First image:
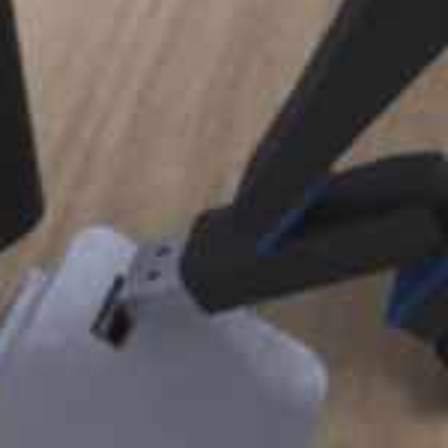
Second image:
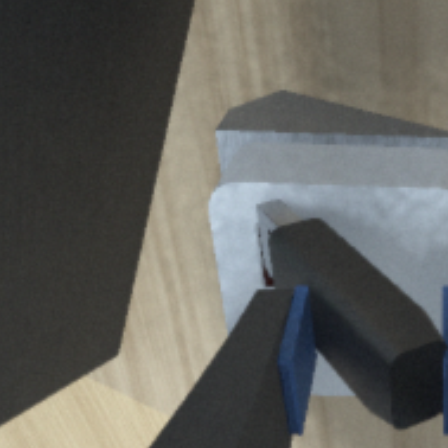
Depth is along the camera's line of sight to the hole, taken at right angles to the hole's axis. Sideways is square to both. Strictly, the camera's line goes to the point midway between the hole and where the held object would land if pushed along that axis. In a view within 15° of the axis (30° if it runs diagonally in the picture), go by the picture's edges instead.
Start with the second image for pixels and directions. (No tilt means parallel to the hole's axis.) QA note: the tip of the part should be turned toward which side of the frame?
Right

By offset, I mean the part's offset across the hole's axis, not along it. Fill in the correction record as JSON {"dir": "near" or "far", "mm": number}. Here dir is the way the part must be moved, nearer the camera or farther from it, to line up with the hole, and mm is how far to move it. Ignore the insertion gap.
{"dir": "far", "mm": 4.9}

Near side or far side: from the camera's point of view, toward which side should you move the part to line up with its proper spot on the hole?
Far side

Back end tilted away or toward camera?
toward

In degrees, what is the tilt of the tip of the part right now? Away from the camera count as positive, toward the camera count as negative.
+14°

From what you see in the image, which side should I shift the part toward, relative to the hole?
The right
